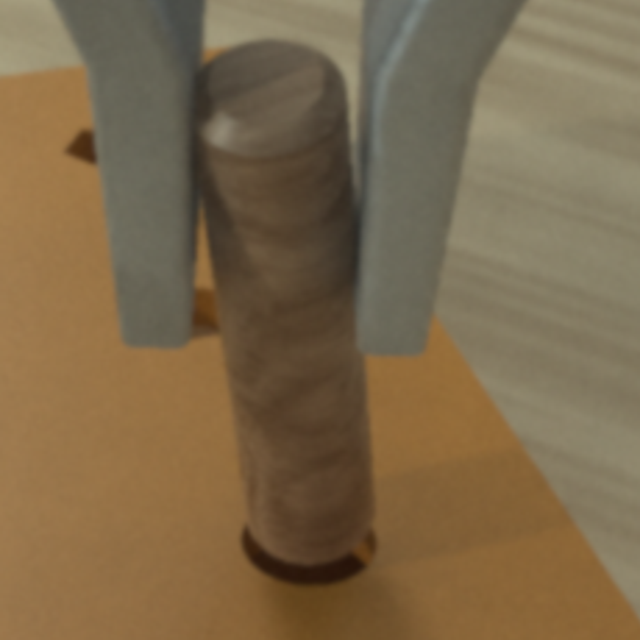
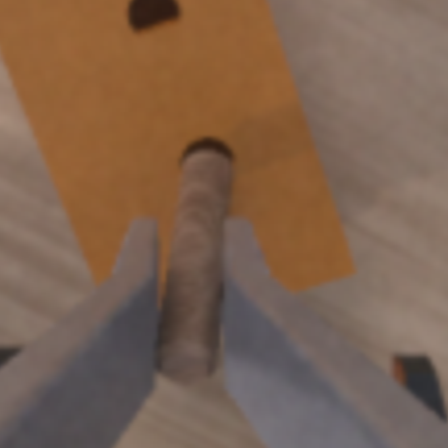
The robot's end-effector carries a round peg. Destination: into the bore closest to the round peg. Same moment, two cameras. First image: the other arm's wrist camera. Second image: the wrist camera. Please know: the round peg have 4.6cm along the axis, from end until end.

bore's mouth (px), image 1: (309, 540)
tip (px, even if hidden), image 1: (311, 517)
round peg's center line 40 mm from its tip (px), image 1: (273, 150)
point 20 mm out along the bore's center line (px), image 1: (319, 310)
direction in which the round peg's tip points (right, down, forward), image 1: [0.07, 0.68, 0.73]
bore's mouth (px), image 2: (207, 162)
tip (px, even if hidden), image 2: (208, 167)
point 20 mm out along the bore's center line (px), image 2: (209, 205)
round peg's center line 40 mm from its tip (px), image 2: (188, 337)
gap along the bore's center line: 2.1 mm
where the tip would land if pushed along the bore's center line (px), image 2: (208, 162)
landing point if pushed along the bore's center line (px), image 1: (310, 540)
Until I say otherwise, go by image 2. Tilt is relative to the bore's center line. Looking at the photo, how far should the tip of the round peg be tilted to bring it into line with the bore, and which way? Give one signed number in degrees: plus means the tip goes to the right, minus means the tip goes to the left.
-6.0°
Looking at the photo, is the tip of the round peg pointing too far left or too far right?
It's pointing too far right.
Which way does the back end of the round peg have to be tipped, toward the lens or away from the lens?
Toward the lens
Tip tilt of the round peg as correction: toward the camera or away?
As correction, the tip should be tilted 18.2° away from the camera.
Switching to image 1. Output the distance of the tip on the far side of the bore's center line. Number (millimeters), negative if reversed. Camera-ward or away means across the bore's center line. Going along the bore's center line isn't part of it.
0.0
